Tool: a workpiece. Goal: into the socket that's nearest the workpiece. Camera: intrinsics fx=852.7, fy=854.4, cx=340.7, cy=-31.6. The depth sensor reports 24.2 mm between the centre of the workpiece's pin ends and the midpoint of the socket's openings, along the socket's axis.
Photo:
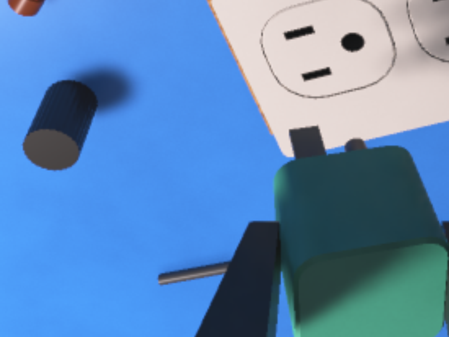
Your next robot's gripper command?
Swing the workpiece's rear end 12° left and 3° away from the camera, pivoting on its leading end. Roll it 18° counterclockwise, as seen from its rear end. Move the workpiece 9 mm towards the camera. Then guide it straight in.

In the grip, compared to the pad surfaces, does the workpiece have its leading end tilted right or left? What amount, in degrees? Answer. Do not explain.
Left, 12°
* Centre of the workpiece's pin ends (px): [327, 148]
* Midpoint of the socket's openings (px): [328, 48]
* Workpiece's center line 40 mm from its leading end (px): [371, 299]
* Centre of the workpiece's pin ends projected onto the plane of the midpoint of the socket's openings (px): [328, 77]
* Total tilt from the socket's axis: 12°
